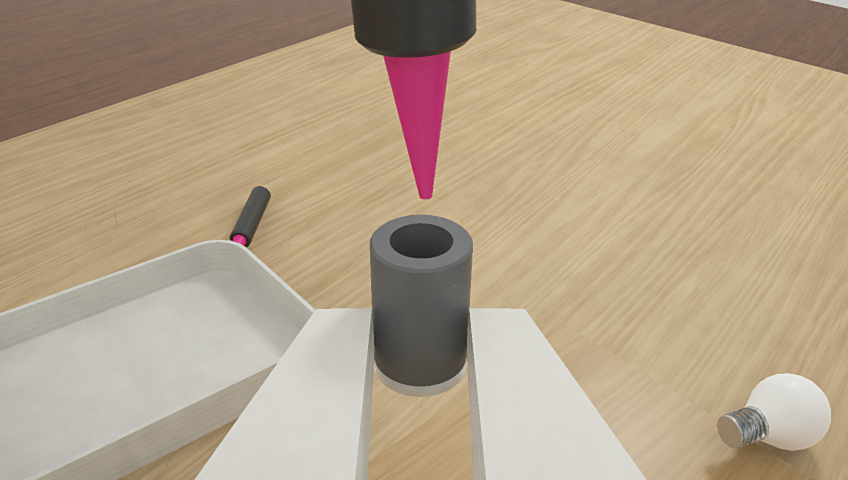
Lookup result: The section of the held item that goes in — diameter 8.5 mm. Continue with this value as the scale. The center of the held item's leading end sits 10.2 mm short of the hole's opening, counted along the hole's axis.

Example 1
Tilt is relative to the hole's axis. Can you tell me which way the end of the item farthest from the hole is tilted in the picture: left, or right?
Left

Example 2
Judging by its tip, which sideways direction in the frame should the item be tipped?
Left

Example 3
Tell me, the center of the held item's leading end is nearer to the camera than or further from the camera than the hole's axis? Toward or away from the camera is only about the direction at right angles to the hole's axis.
Nearer

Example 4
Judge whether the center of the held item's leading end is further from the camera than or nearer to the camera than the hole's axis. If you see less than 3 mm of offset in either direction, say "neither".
Nearer
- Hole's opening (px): [421, 240]
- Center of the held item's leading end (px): [425, 196]
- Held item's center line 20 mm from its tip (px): [416, 47]
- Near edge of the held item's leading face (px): [425, 199]
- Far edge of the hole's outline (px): [421, 223]
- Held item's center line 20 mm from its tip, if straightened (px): [427, 48]
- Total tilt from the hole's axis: 4 degrees
